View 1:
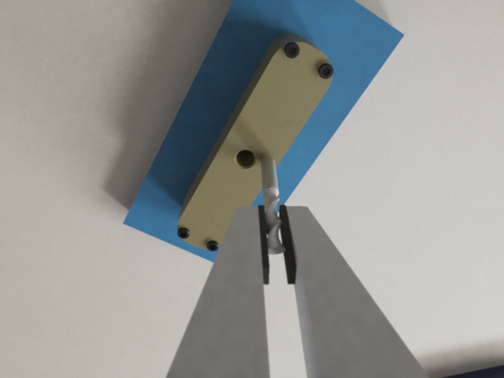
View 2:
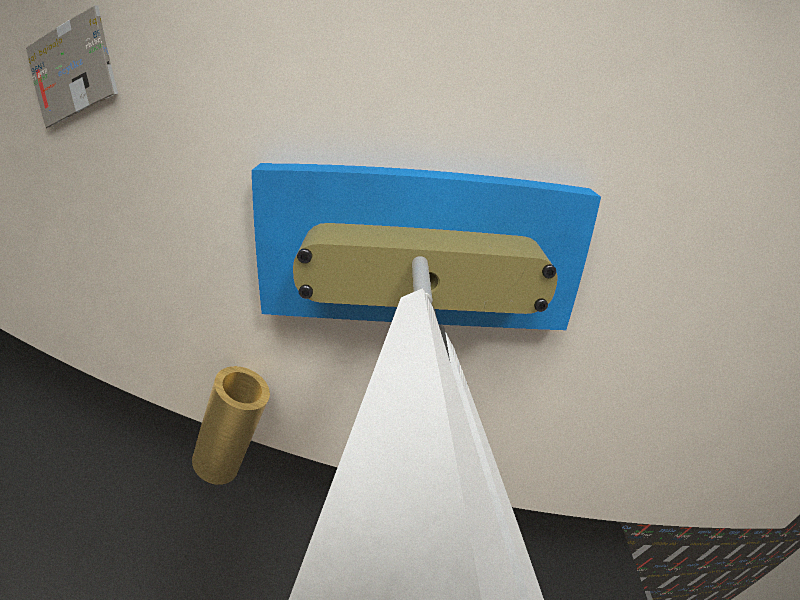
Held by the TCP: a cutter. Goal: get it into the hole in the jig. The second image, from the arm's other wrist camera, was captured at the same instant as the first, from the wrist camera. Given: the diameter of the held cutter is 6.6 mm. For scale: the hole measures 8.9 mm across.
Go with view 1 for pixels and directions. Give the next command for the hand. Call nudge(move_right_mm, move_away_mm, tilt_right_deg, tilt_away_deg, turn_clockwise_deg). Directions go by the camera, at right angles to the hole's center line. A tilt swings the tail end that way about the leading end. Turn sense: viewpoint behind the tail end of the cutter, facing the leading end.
nudge(-10.7, -1.7, 1, 1, 0)
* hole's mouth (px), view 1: (245, 159)
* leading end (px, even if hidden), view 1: (267, 162)
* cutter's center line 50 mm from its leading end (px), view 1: (272, 218)
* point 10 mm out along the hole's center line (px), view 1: (245, 168)
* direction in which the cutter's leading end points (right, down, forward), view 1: [0.00, -0.47, 0.88]
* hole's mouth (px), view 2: (428, 282)
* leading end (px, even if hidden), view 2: (419, 262)
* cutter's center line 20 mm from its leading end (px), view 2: (421, 286)
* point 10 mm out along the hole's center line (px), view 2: (429, 293)
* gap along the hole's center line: 0.0014 m
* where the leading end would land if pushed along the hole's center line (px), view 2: (419, 261)
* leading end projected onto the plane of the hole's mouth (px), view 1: (267, 160)

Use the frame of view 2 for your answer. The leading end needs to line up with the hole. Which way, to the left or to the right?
right

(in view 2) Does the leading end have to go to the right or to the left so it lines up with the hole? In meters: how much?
right, 0.0025 m
